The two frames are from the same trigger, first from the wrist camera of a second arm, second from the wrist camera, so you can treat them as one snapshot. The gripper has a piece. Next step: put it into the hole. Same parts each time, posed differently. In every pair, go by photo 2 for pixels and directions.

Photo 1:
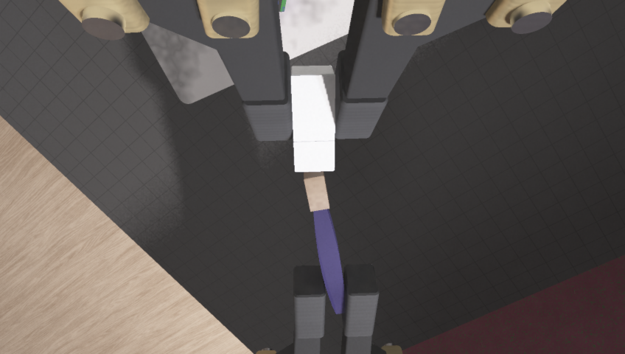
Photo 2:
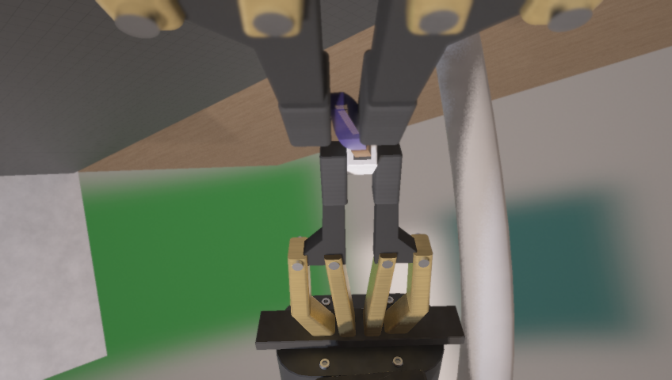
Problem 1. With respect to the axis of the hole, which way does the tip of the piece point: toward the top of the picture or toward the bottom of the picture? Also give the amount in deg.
Down, 0.7 deg

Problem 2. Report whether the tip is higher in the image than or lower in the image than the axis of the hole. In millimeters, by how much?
Higher, 0.2 mm

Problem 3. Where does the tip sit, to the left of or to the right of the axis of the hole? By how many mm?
Right, 0.2 mm

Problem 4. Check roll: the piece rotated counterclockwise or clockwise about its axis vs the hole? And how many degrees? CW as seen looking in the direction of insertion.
0.0 deg

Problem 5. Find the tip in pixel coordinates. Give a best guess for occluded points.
[363, 148]

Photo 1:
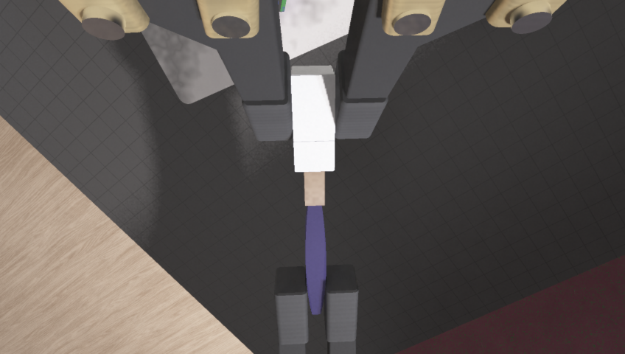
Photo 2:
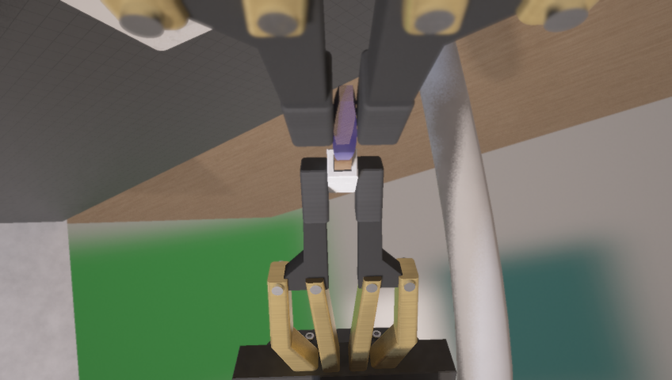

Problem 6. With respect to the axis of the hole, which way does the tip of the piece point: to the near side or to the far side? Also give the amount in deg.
0.0 deg

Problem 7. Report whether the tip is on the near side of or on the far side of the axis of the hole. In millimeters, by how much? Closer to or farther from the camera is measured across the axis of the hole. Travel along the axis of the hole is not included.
0.0 mm

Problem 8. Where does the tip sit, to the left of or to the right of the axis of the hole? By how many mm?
0.0 mm

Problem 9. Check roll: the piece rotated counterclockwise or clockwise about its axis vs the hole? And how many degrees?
0.0 deg

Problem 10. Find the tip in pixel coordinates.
[342, 162]

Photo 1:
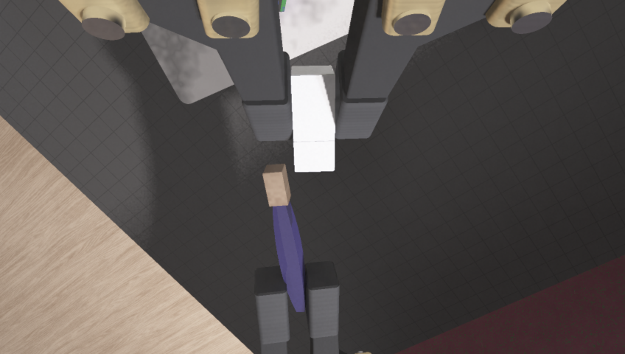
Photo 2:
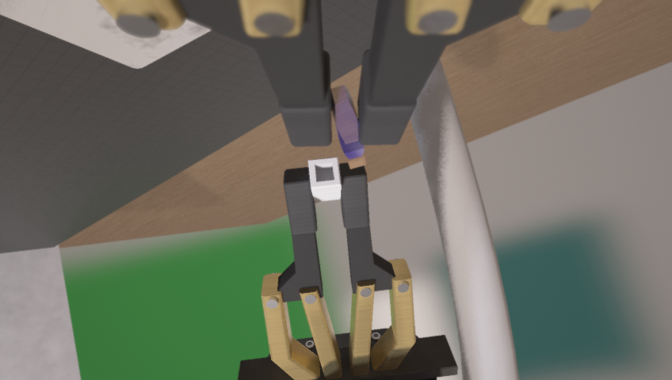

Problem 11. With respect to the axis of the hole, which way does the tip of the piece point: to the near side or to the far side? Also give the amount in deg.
Far side, 1.4 deg

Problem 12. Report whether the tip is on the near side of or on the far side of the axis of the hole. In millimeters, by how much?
Far side, 4.1 mm

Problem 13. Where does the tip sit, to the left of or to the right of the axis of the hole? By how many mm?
Right, 10.1 mm

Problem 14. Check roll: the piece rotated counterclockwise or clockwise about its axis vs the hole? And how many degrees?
Counterclockwise, 7.5 deg

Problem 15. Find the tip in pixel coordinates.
[356, 159]

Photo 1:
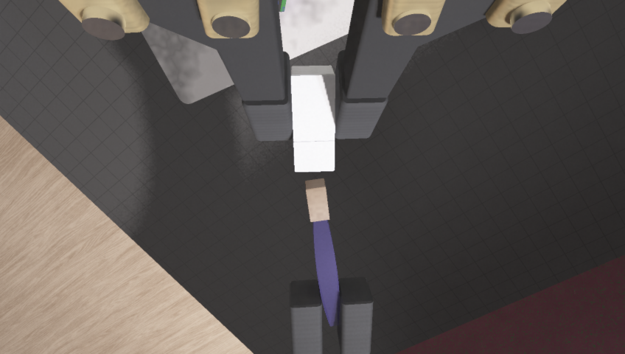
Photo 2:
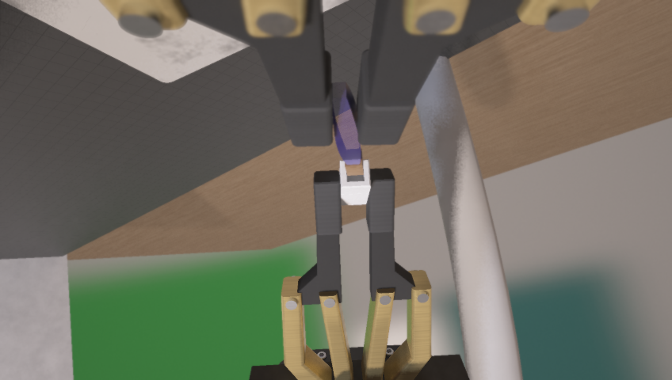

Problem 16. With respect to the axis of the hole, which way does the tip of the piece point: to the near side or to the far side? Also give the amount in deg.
Far side, 1.9 deg

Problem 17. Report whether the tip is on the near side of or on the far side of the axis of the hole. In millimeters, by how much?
Near side, 0.1 mm

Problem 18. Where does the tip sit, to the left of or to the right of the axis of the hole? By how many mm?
Left, 0.2 mm

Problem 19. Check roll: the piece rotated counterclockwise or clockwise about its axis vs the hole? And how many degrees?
Clockwise, 1.3 deg

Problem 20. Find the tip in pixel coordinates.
[355, 167]

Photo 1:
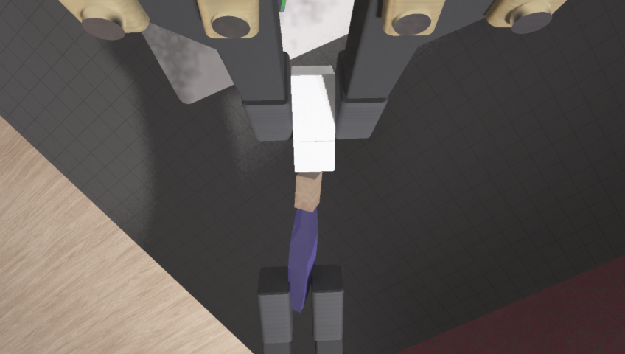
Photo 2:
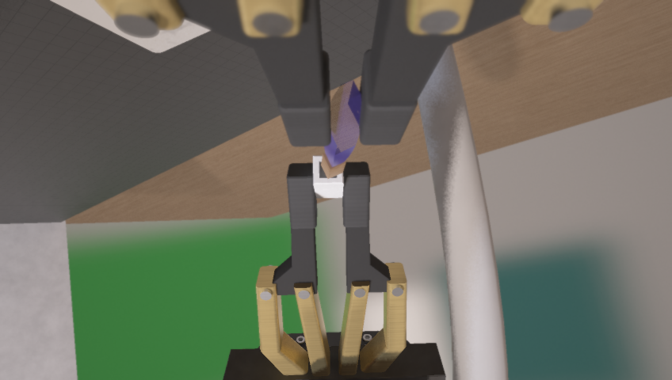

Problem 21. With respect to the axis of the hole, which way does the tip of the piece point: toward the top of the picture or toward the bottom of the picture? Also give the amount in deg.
Down, 3.8 deg

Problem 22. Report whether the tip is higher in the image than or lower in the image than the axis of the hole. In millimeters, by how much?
Lower, 0.6 mm

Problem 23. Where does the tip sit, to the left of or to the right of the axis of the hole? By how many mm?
Right, 1.2 mm

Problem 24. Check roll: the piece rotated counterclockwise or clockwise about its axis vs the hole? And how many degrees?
Counterclockwise, 23.5 deg

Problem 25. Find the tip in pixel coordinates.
[331, 169]
